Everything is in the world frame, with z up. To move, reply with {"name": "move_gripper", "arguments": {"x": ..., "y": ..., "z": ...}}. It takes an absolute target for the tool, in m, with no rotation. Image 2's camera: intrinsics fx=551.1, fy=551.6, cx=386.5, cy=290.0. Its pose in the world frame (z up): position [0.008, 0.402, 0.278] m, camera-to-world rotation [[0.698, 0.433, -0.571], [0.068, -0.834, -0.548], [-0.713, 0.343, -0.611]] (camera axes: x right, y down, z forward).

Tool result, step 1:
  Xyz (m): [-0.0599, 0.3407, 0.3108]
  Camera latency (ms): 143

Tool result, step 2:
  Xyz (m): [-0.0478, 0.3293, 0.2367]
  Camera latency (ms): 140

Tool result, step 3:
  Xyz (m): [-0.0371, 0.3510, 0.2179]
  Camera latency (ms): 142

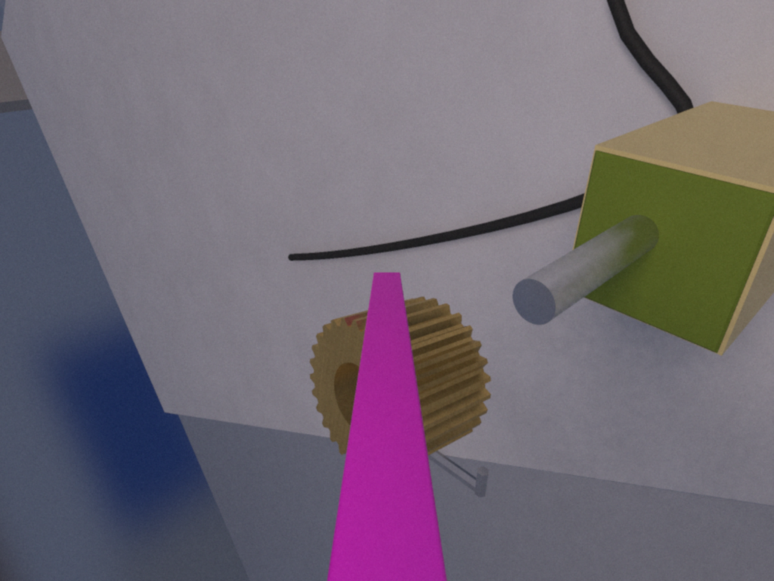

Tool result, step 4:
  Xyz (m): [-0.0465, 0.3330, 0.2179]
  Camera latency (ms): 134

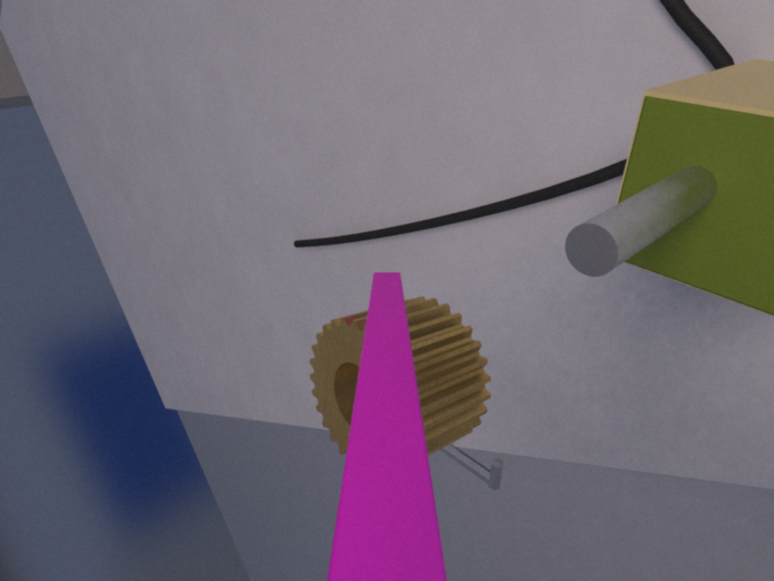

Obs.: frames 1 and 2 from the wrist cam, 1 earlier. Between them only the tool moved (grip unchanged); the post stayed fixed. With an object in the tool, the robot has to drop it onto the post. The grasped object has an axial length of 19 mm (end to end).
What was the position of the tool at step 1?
[-0.0599, 0.3407, 0.3108]

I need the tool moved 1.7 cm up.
{"name": "move_gripper", "arguments": {"x": -0.0465, "y": 0.3330, "z": 0.2349}}
